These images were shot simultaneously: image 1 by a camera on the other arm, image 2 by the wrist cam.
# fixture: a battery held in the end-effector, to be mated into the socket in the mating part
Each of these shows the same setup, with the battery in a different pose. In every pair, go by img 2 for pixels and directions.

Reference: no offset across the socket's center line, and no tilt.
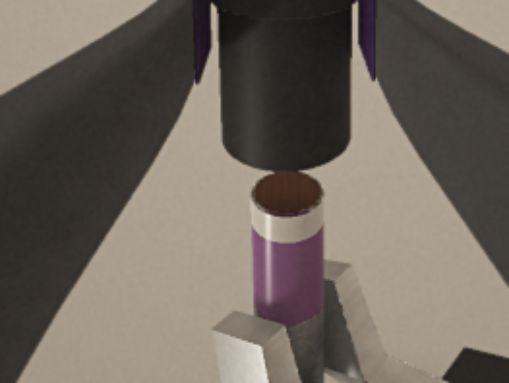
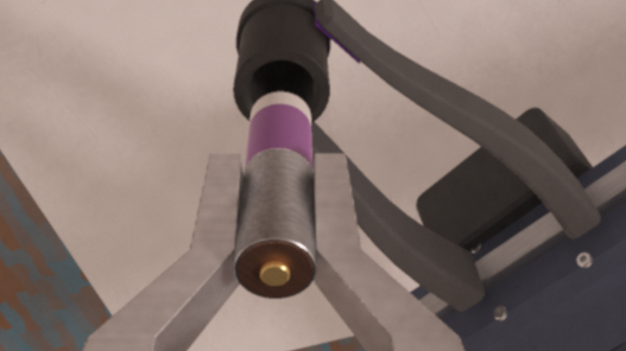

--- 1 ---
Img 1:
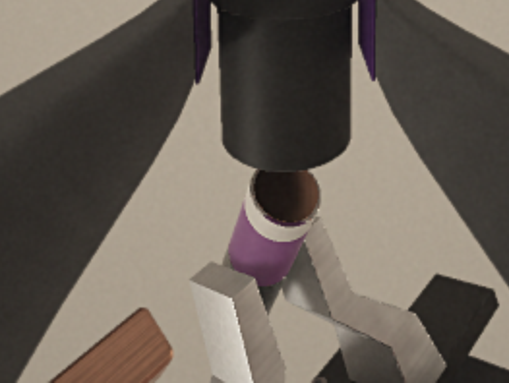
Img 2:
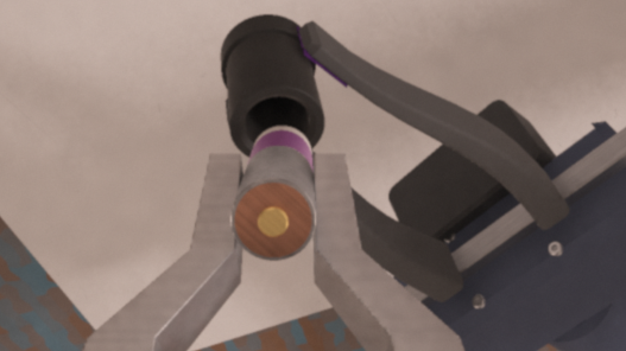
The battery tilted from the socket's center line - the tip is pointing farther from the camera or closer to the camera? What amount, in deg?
27.0° farther

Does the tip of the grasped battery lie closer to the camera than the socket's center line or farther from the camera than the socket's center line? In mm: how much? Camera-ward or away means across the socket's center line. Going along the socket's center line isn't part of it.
0.3 mm closer

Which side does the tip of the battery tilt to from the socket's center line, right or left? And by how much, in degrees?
3.6° right

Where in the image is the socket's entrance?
(277, 127)

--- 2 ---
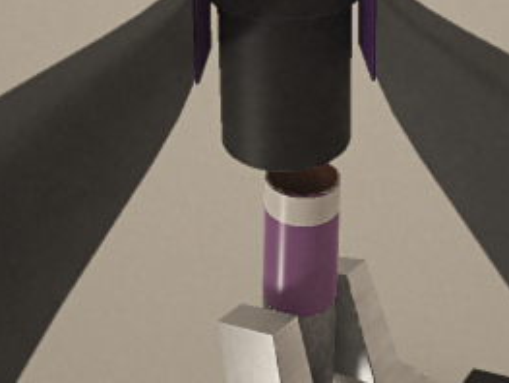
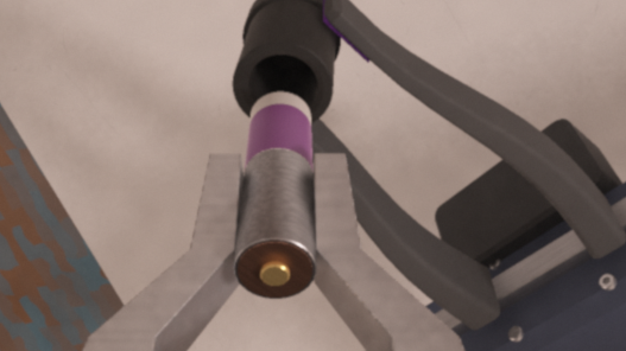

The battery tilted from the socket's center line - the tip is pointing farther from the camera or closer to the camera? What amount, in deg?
0.2° closer

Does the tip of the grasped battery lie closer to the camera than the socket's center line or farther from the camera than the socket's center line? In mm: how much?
4.2 mm farther

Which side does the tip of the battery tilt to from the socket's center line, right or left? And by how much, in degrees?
4.2° left

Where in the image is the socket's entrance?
(282, 88)

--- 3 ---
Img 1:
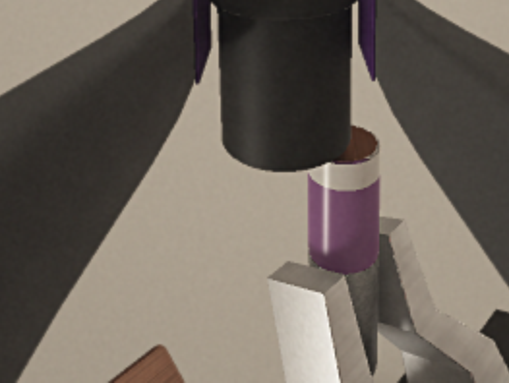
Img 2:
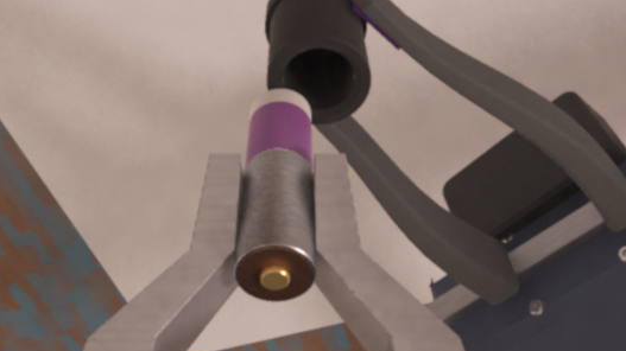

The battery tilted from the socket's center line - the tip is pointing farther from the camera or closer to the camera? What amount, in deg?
0.0°

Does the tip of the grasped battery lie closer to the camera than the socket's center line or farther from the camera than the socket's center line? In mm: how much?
6.7 mm farther

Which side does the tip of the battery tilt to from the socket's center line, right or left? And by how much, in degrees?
0.0°

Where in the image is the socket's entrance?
(319, 83)
